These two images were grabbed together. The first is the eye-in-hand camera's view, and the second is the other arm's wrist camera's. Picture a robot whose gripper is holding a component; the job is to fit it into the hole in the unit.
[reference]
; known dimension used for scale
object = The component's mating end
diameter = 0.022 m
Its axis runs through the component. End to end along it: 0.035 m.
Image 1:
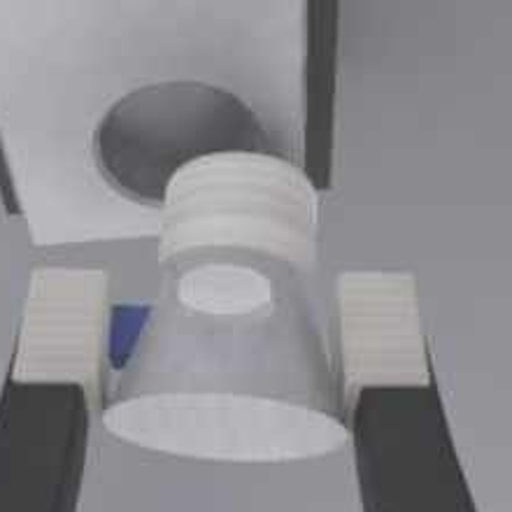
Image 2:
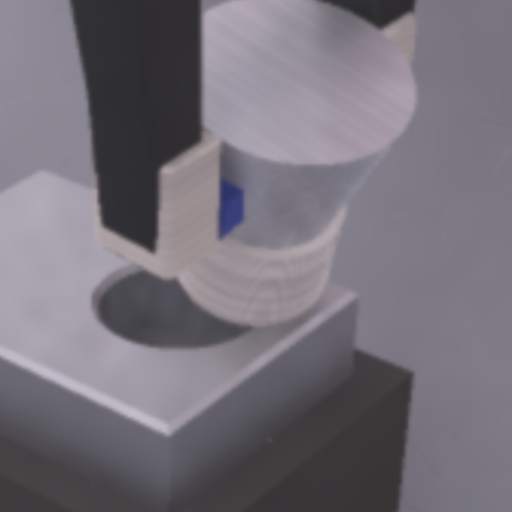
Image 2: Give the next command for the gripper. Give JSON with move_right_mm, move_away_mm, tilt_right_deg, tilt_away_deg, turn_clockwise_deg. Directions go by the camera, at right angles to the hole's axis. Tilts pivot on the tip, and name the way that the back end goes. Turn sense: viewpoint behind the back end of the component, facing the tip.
{"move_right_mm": -9.9, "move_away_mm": -3.4, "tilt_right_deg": -7, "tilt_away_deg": 16, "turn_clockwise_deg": 0}
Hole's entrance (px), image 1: (179, 150)
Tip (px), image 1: (241, 190)
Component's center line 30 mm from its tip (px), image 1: (227, 389)
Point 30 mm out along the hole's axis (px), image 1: (186, 314)
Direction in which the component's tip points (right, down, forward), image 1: [0.07, -0.86, 0.50]
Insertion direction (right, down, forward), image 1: [-0.07, -0.69, 0.72]
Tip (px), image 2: (249, 269)
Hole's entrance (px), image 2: (178, 301)
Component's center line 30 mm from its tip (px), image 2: (286, 110)
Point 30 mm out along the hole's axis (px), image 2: (180, 105)
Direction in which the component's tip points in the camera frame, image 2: [-0.09, 0.55, 0.83]
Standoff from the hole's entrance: 3.3 mm
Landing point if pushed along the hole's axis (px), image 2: (248, 289)
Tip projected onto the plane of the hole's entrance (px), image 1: (240, 175)
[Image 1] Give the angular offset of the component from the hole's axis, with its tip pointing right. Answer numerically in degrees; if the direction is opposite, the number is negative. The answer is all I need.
+8
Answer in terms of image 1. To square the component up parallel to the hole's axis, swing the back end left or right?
Right
